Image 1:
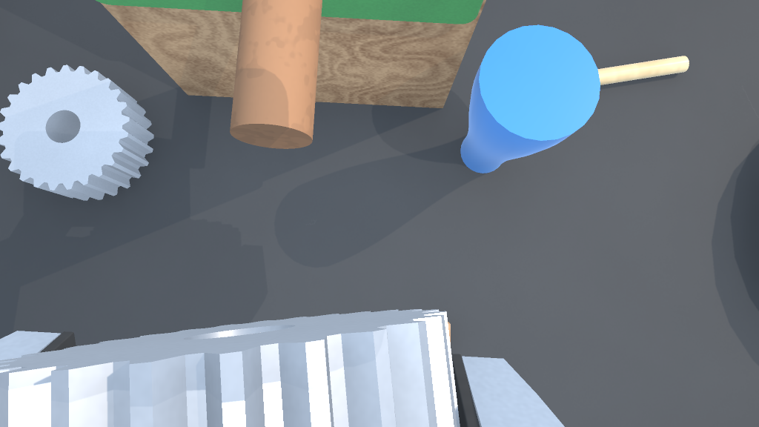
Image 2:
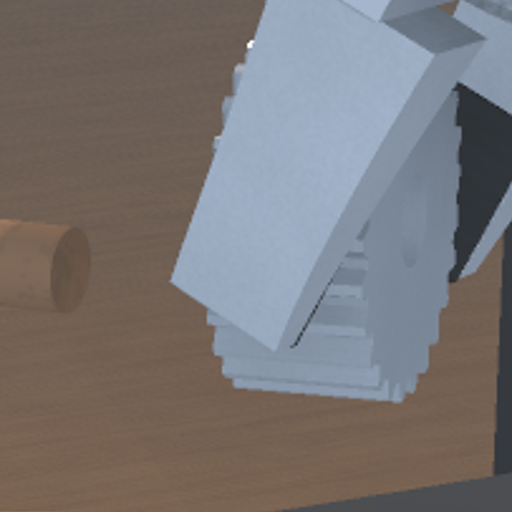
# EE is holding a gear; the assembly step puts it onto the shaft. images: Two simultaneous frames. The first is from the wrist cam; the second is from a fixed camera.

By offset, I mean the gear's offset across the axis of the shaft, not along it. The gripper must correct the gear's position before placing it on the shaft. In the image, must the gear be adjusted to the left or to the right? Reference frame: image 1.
To the right
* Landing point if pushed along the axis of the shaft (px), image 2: (75, 190)
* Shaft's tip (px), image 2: (70, 270)
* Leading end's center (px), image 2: (258, 209)
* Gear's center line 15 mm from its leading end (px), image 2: (367, 216)
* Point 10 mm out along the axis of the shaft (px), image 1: (266, 202)
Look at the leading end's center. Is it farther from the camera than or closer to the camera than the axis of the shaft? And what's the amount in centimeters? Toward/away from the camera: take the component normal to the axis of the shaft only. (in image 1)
1.11 cm closer
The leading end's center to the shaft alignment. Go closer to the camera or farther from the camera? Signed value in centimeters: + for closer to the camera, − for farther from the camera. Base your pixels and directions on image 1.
-1.11
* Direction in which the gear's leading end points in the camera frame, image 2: [-0.88, -0.10, 0.47]
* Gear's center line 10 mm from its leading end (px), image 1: (245, 419)
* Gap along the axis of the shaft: 2.77 cm
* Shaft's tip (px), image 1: (271, 137)
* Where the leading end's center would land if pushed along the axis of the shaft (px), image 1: (260, 110)
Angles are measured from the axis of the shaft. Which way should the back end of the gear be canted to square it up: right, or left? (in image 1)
It should be canted left.
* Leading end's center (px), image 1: (241, 331)
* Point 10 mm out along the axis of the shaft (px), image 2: (135, 277)
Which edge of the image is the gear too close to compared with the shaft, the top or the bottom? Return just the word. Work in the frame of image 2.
top
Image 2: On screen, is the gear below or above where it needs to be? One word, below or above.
above
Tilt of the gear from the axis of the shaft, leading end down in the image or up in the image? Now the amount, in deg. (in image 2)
2° down
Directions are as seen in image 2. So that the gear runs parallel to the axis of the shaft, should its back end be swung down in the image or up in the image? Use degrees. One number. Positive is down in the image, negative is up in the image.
2
